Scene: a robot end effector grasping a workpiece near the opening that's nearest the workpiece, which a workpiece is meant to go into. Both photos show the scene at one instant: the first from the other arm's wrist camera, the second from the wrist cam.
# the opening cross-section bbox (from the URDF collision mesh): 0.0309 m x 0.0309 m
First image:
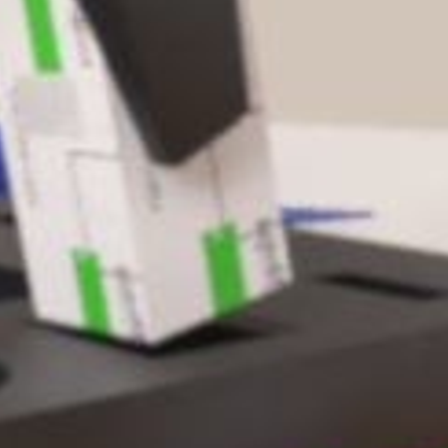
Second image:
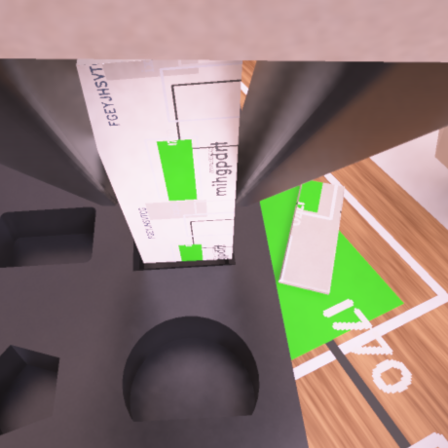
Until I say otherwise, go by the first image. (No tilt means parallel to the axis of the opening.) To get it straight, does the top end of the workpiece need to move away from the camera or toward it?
Away
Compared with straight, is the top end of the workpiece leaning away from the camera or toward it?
Toward
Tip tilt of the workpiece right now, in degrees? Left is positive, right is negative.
-10°
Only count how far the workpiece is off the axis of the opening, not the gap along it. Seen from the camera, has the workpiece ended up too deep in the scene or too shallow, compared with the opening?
Too shallow
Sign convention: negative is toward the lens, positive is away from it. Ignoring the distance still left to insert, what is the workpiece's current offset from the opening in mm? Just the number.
-2.2
